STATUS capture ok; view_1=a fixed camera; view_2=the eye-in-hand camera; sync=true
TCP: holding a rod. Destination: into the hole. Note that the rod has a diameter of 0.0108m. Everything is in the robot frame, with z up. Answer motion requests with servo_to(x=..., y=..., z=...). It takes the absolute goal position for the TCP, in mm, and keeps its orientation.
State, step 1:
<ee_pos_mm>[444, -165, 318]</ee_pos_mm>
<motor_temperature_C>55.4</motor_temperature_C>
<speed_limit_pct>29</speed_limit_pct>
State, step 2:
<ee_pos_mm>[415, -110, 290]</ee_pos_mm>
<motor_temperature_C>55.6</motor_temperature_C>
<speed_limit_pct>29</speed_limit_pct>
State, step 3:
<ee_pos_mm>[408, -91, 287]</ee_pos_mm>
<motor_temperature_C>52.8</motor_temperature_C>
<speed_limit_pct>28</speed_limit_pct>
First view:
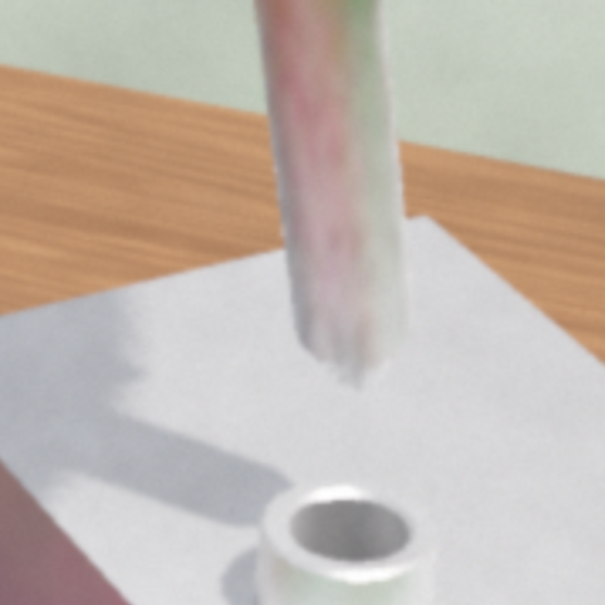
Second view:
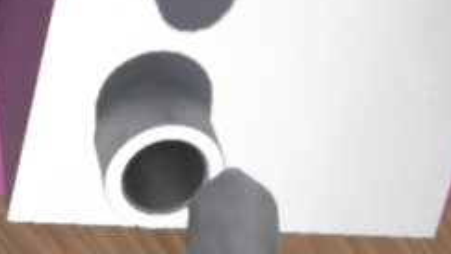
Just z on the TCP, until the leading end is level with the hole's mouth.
servo_to(x=408, y=-91, z=277)
